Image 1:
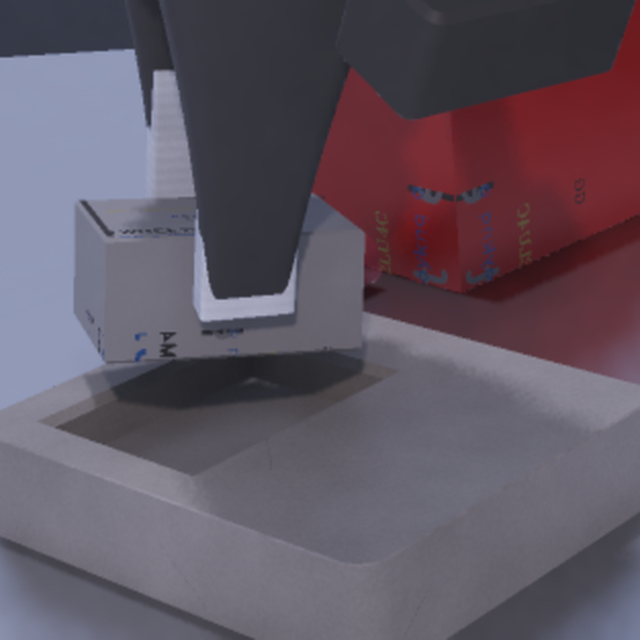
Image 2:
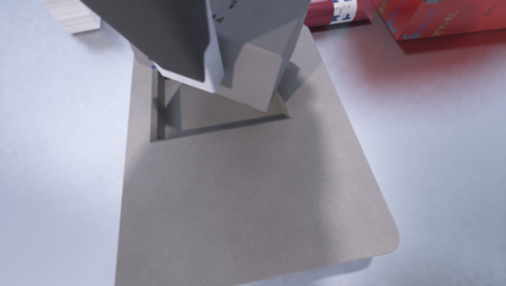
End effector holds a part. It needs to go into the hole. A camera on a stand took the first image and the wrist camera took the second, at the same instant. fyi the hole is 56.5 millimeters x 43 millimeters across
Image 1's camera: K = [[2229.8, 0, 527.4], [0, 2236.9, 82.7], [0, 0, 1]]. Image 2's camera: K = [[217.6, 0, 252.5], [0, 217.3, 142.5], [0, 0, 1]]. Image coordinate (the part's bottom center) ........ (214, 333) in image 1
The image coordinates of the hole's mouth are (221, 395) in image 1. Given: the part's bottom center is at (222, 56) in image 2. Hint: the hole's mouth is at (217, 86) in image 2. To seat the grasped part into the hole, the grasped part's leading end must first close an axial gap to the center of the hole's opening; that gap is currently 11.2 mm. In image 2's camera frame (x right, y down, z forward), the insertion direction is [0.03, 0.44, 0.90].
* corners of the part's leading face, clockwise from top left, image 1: (77, 316), (311, 305), (357, 350), (106, 364)
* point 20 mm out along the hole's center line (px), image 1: (213, 306)
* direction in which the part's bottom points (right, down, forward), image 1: [-0.04, 0.99, 0.14]
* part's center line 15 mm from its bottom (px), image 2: (222, 22)
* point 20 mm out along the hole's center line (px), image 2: (208, 50)
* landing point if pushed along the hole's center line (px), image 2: (226, 75)
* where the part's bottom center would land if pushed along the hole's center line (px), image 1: (219, 382)

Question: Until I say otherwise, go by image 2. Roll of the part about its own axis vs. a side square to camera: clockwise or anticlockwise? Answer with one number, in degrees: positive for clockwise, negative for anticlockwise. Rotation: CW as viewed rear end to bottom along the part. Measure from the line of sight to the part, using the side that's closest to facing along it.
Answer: 25

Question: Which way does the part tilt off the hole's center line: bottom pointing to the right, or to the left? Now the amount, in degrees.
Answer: 9° left

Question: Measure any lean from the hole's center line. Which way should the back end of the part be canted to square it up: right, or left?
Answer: It should be canted left.

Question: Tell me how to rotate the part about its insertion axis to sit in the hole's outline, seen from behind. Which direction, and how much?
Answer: Counterclockwise, 31 degrees

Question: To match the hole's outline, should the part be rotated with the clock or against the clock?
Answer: against

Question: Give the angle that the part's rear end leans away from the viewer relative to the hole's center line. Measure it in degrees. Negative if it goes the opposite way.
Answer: 0

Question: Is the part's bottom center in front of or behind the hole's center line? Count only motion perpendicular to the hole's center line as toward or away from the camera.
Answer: behind

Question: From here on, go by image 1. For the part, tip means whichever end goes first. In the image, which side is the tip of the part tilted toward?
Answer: Left

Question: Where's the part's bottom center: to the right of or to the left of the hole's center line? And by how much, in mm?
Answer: 0 mm
